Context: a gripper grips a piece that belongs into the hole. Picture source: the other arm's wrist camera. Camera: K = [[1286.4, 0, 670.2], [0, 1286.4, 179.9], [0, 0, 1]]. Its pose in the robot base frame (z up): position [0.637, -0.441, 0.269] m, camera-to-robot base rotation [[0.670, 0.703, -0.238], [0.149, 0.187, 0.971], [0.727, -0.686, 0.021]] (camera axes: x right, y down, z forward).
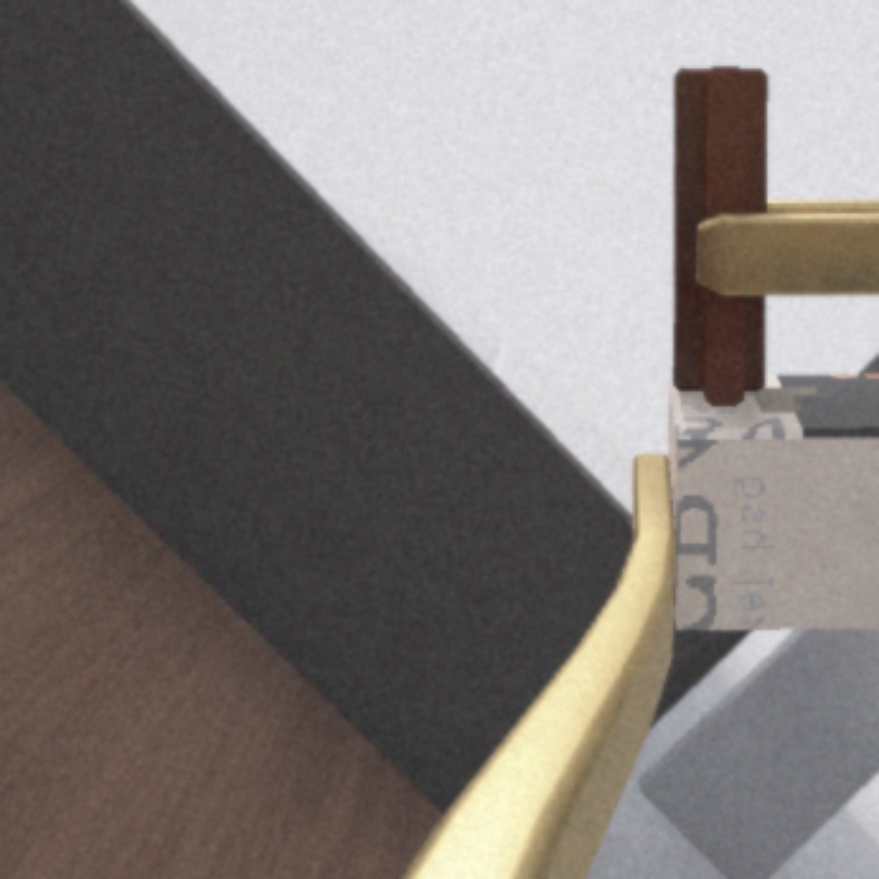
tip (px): [720, 396]
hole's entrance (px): [776, 399]
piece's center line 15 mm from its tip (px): [722, 220]
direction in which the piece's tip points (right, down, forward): [0.00, 1.00, 0.06]
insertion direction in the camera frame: [0.00, 1.00, 0.08]
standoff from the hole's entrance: 0 mm
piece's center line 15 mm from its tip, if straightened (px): [722, 221]
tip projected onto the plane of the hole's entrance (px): [720, 399]
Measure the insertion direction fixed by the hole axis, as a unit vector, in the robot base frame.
[0.68, 0.27, -0.69]
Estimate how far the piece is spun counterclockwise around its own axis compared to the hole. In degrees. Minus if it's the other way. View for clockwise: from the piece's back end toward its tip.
0.0
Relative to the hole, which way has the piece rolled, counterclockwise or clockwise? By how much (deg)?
0.0 degrees
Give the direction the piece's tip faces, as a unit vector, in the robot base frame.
[0.69, 0.24, -0.69]
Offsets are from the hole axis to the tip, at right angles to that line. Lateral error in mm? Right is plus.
-5 mm
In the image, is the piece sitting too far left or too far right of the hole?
Left
